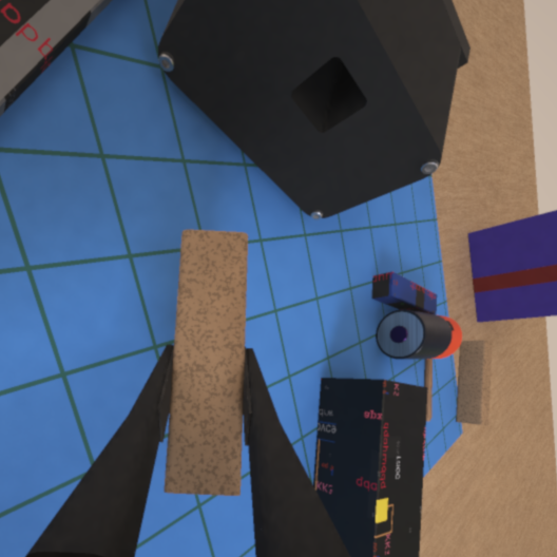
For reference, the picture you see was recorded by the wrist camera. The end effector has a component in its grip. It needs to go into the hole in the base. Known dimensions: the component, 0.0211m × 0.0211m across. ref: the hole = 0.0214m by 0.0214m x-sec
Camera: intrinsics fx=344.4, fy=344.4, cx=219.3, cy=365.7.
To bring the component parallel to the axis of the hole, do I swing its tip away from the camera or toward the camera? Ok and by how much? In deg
away, 1°

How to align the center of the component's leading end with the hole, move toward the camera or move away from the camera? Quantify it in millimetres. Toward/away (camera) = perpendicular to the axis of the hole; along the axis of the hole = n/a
toward, 4.0 mm

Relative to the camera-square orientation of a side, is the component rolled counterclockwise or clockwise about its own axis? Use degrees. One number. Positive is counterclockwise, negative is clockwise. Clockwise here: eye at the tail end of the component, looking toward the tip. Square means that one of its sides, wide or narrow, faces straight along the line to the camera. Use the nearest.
1

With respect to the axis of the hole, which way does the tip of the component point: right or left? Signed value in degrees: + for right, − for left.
-14

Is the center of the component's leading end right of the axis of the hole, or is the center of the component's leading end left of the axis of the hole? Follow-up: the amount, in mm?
left, 23.1 mm
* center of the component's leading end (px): x=214, y=248
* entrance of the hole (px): x=328, y=98
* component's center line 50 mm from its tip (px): x=207, y=394
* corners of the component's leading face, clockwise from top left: x=181, y=229, x=248, y=232, x=243, y=264, x=186, y=262
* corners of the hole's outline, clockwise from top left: x=288, y=94, x=337, y=53, x=369, y=103, x=320, y=134
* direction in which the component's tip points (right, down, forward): [0.04, -0.98, 0.19]
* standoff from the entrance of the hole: 70.6 mm
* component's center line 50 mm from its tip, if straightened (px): x=169, y=387
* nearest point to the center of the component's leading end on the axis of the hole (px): x=282, y=262
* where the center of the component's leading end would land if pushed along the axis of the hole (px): x=267, y=90
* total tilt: 14°
